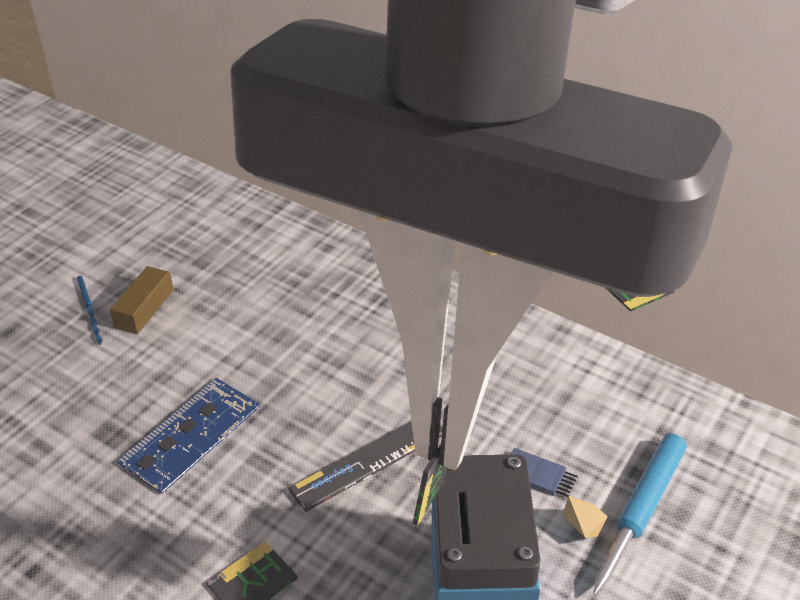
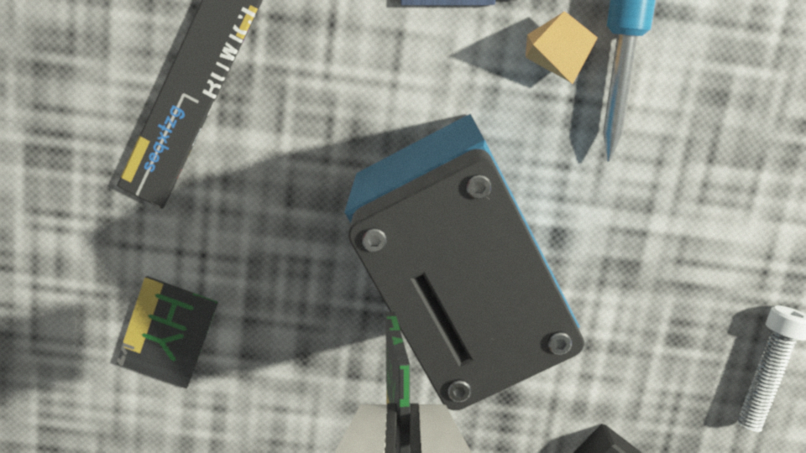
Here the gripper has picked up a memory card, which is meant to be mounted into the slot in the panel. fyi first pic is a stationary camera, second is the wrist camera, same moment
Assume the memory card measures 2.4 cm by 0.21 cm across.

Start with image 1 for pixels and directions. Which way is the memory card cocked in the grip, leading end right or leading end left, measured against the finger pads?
Left

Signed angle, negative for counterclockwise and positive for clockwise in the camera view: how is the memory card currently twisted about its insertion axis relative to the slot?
28°

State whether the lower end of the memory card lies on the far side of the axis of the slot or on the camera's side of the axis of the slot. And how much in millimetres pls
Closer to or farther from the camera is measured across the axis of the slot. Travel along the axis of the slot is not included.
1 mm to the camera's side
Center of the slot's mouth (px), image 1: (463, 516)
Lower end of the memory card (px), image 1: (428, 502)
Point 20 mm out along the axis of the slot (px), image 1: (465, 484)
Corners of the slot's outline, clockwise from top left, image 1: (458, 491), (464, 491), (468, 543), (462, 543)
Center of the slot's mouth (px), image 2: (442, 320)
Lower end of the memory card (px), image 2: (390, 361)
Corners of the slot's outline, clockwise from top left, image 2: (413, 279), (423, 274), (469, 359), (461, 363)
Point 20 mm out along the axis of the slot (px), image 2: (445, 355)
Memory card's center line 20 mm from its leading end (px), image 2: (398, 397)
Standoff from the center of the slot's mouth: 9 mm
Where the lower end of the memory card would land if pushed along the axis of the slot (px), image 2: (391, 344)
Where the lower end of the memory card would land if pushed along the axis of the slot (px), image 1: (428, 517)

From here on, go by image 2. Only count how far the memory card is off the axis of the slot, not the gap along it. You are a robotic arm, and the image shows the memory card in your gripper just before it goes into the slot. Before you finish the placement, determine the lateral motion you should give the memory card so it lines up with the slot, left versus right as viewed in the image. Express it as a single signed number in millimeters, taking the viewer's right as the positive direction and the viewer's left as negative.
+12 mm
